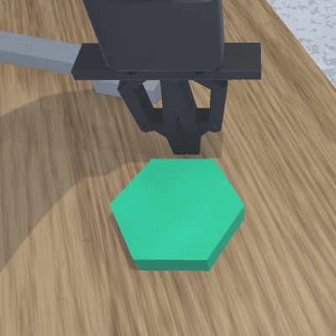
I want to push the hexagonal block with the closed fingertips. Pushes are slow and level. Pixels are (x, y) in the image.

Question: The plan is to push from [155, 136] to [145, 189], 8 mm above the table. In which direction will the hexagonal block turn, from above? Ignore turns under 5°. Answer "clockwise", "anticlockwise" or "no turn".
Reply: anticlockwise
